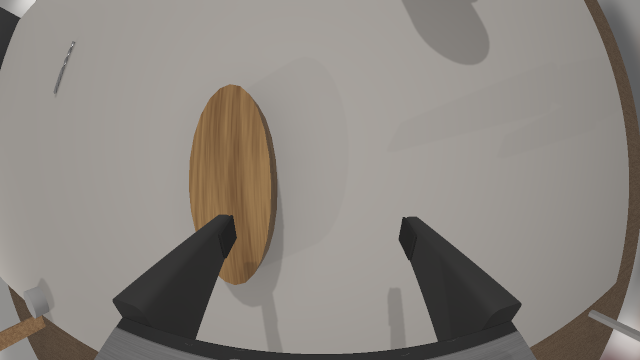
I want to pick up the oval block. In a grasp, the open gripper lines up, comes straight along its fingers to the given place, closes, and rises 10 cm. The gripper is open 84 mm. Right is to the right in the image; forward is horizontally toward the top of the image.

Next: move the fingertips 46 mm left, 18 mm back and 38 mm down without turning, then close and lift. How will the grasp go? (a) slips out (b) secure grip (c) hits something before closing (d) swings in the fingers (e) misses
b

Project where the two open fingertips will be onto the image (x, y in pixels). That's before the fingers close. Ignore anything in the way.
(195, 238) and (311, 245)

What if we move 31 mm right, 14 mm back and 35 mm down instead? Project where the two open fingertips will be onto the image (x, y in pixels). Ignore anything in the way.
(300, 239) and (423, 237)

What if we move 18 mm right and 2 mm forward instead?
(268, 224) and (431, 223)
